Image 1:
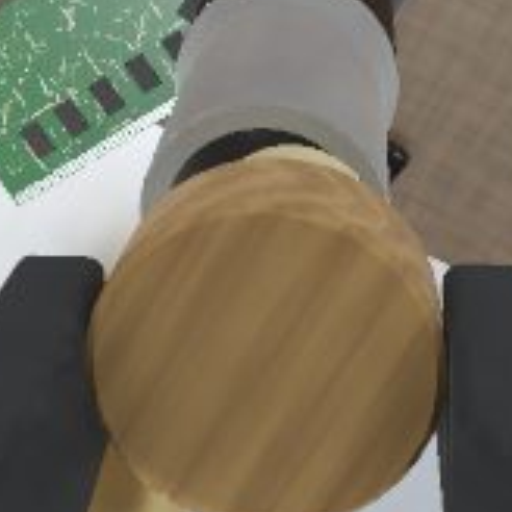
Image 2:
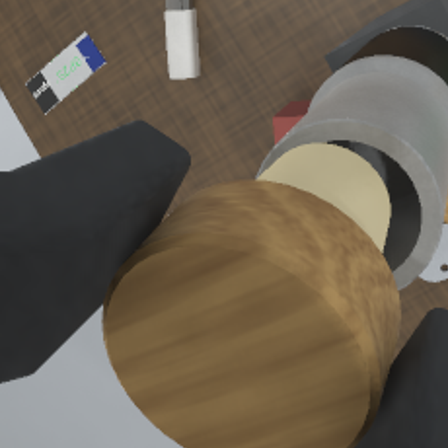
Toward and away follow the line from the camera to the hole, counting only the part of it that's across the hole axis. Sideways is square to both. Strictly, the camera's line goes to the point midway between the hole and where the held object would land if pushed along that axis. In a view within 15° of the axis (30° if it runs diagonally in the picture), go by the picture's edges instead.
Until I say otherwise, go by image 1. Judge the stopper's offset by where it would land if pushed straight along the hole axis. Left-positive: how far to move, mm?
4 mm
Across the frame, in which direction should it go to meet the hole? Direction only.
left
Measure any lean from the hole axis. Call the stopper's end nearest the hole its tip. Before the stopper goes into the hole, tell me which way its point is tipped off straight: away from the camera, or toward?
Away
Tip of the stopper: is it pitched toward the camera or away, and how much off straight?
Away, 7°
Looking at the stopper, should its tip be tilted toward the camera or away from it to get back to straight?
toward
